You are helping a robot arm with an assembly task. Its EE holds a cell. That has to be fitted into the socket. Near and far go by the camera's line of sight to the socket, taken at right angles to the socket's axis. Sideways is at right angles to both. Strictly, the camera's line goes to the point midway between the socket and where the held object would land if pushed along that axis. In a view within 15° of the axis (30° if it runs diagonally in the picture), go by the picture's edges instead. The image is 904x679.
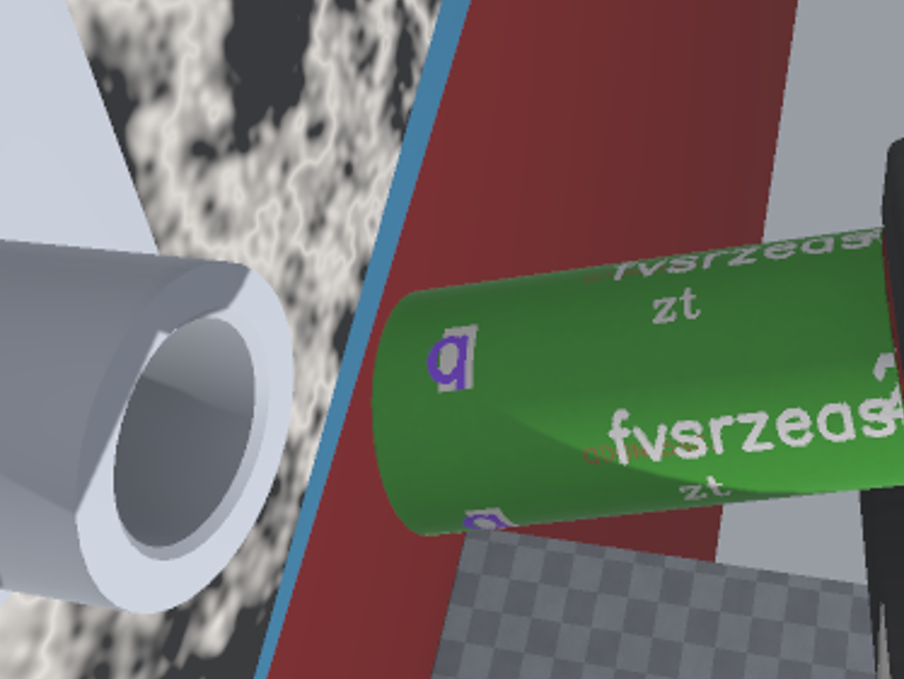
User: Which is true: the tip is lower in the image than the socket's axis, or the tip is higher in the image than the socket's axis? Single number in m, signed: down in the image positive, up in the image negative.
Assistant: -0.004
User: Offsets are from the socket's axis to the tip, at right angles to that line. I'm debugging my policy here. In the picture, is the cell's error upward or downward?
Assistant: Upward
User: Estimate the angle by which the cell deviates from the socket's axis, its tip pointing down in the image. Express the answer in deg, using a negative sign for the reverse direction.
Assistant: +13
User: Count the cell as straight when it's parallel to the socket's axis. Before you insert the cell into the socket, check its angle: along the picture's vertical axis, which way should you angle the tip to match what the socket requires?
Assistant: Up
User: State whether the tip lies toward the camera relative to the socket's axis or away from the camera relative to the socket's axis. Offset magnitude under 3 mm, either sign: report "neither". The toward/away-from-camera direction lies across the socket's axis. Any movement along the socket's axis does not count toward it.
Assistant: Toward
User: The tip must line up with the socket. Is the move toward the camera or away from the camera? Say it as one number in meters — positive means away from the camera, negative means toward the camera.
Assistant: +0.006
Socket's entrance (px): (198, 430)
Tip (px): (421, 410)
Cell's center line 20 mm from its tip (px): (667, 380)
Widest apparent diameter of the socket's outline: 237 px
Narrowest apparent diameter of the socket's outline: 127 px
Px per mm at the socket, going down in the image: 12.6
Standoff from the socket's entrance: 0.023 m
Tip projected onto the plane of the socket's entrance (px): (170, 378)
